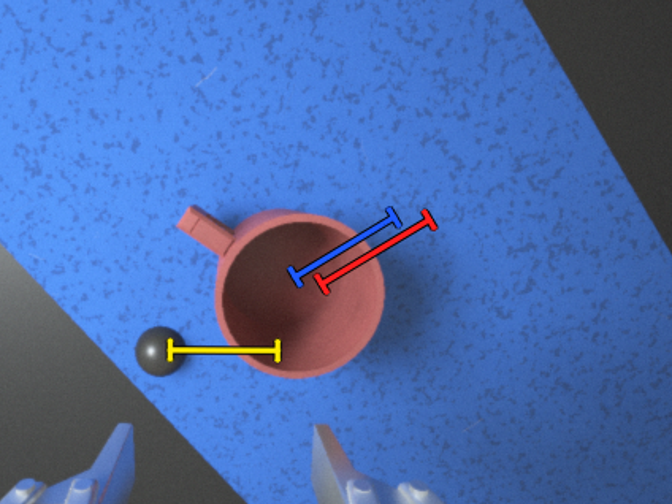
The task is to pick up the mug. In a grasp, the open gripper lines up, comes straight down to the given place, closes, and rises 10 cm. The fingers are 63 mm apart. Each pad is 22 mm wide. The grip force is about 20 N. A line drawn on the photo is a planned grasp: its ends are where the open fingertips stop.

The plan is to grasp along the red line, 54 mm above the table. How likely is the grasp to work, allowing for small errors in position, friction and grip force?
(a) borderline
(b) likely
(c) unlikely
b
